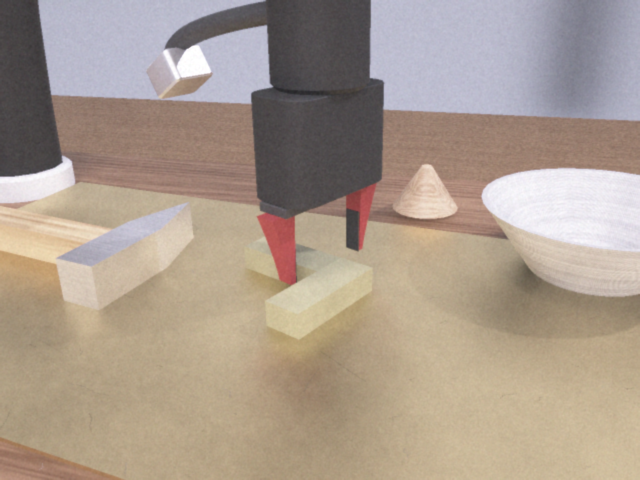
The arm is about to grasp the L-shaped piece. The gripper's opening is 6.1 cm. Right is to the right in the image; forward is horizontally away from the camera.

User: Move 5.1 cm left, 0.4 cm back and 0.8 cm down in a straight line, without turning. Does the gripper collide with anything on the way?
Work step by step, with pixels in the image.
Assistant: Path of the gripper's tip: [323, 264] to [245, 279]
Height above the table: 1.3 cm to 0.5 cm
After 3.1 cm, a finger hits the L-shaped piece at [313, 248].
Answer: Yes.
